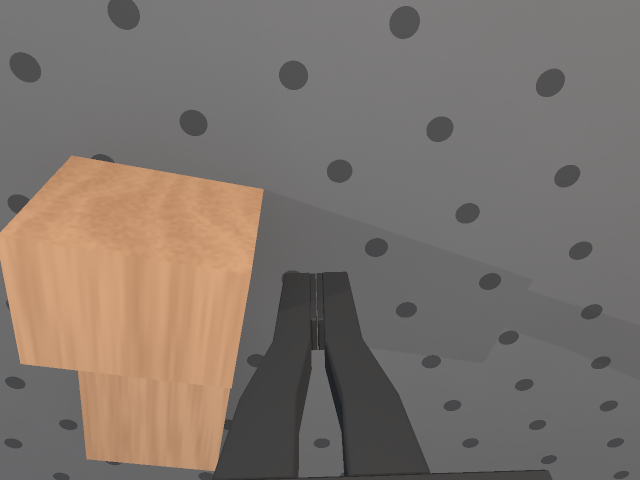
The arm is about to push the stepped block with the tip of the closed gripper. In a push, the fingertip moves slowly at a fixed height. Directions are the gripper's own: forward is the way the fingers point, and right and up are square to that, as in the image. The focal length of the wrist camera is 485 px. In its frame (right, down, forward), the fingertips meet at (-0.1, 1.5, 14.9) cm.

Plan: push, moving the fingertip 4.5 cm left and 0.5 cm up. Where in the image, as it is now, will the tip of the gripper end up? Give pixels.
(165, 279)

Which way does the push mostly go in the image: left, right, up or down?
left

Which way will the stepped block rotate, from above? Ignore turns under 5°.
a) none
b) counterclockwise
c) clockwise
b

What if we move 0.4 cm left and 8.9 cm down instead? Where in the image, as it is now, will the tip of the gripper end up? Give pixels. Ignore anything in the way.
(312, 454)

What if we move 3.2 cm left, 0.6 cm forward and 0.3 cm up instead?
(212, 270)
